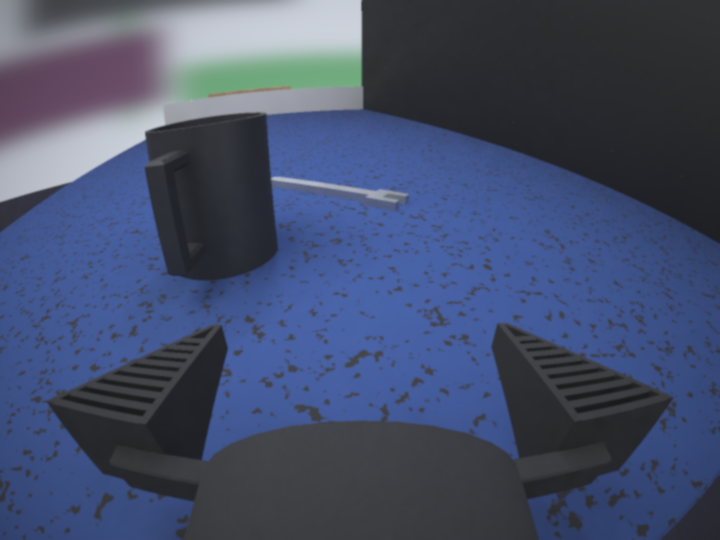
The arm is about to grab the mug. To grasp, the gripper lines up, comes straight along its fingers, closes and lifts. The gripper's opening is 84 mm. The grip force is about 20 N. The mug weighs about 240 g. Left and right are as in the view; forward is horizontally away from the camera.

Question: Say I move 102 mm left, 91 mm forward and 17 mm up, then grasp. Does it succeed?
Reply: Yes.

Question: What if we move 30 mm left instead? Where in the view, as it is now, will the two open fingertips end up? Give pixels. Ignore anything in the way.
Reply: (145, 332) and (398, 338)

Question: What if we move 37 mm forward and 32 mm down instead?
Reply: (263, 339) and (454, 338)

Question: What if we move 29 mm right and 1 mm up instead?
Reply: (315, 335) and (572, 326)

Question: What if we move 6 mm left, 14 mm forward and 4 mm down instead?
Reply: (223, 319) and (465, 319)
